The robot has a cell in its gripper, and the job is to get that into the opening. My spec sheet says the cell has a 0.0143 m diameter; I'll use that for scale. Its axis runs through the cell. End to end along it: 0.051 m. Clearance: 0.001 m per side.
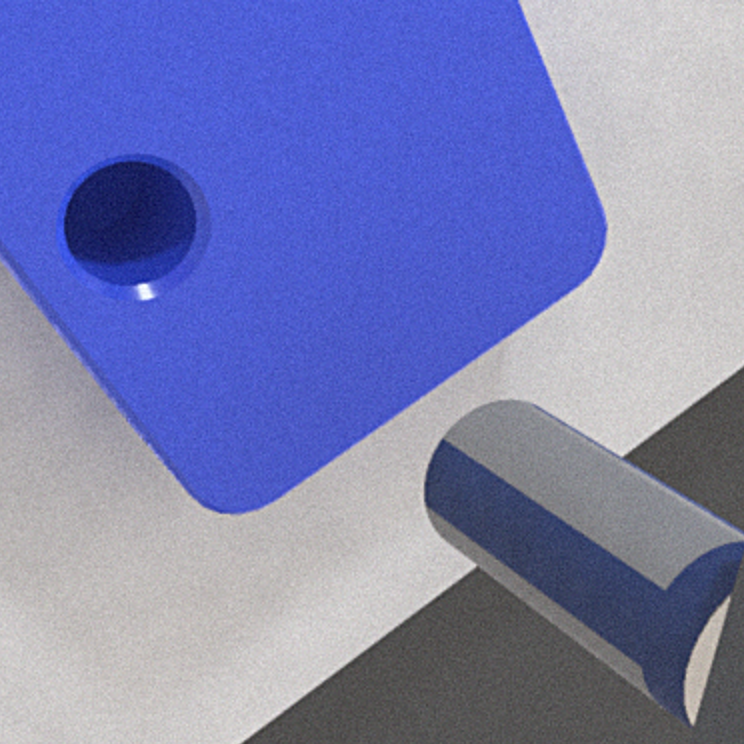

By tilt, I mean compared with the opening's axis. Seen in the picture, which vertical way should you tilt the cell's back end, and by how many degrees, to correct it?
Down, 6°
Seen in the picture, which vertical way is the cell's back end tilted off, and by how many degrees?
Up, 6°
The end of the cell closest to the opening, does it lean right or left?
It leans left.
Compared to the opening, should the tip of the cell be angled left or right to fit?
Right.
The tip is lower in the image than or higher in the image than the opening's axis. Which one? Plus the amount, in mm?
10 mm higher
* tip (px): (495, 475)
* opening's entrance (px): (135, 228)
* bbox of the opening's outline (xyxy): [67, 165, 200, 290]
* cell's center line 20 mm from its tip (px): (626, 565)
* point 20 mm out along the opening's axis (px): (199, 290)
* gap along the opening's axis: 88 mm
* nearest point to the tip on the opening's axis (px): (495, 575)
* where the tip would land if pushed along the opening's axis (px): (124, 146)
